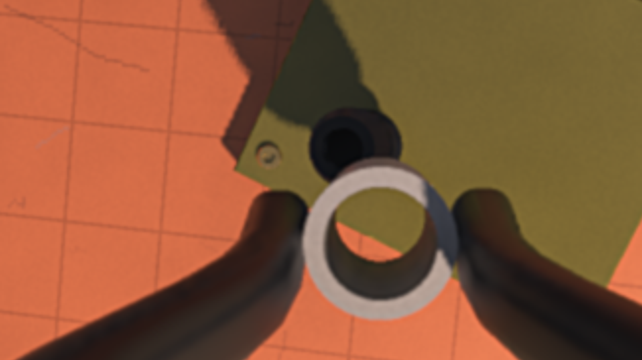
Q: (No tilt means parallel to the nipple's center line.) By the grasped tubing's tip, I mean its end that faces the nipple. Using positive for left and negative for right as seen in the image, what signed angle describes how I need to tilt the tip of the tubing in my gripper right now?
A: -7°
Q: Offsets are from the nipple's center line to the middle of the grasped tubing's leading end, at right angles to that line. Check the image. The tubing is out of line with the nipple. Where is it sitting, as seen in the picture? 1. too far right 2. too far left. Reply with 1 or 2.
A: 1
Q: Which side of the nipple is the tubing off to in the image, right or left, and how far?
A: Right, 6.6 mm
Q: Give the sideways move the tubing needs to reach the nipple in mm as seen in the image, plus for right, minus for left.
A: -6.6 mm
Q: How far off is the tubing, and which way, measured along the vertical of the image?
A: 10.7 mm toward the bottom
